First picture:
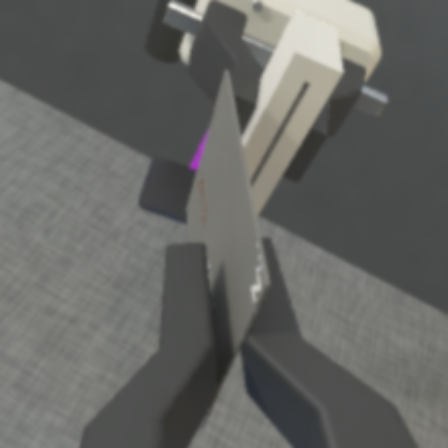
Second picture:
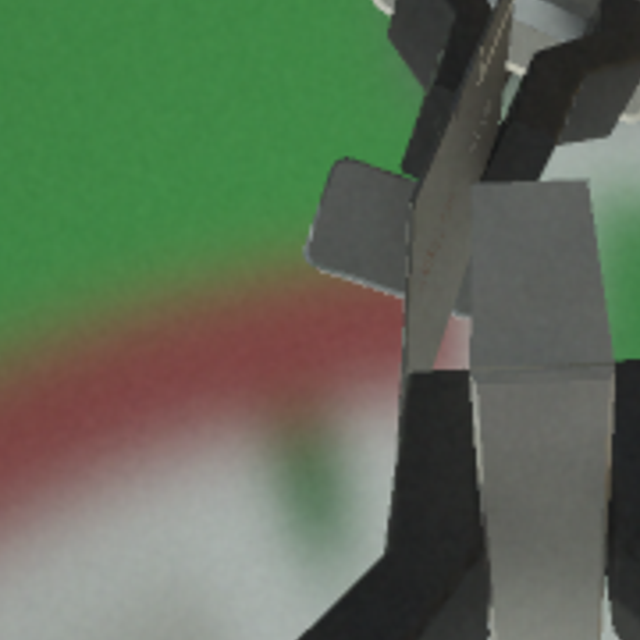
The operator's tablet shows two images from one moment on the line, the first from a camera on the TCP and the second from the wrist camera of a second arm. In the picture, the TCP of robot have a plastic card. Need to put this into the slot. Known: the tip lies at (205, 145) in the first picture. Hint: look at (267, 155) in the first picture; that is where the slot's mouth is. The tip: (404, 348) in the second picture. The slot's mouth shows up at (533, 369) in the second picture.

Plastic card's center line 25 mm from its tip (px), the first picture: (210, 193)
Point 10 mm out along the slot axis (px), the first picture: (265, 172)
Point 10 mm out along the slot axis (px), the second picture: (531, 327)
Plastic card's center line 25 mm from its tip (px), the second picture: (440, 252)
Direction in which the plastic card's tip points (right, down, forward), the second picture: [-0.20, 0.66, -0.72]
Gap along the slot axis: 0.0006 m
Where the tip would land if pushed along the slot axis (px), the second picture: (404, 350)
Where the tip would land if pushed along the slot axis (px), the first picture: (205, 144)
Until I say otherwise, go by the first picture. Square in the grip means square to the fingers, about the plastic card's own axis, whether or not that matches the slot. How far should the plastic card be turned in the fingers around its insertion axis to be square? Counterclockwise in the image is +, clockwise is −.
16°
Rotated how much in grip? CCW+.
-16°
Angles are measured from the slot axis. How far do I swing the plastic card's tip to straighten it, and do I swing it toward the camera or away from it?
2°, away from the camera
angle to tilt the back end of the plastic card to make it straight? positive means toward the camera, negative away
+2°
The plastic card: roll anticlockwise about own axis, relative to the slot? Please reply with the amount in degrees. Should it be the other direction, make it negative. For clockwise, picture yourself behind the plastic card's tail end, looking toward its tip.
+8
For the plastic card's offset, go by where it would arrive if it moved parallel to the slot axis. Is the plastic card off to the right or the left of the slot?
It's off to the left.
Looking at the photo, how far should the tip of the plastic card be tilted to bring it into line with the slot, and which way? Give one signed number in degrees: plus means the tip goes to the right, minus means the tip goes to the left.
11°
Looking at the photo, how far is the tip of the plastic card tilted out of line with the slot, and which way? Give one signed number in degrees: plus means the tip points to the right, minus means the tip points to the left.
-11°
